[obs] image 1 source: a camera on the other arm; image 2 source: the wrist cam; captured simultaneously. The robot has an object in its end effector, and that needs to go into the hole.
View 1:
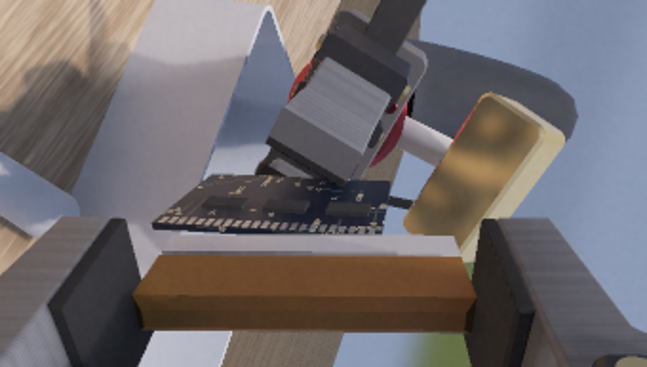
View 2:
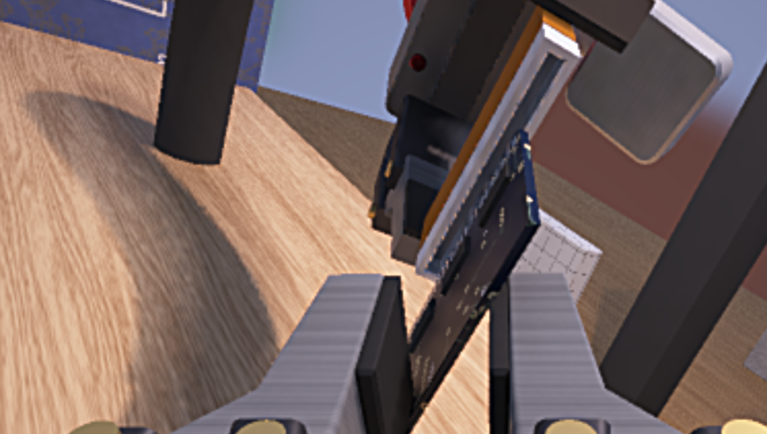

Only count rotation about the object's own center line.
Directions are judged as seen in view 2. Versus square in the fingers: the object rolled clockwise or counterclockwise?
clockwise

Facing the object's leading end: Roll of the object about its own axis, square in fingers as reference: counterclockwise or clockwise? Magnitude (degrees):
counterclockwise, 29°
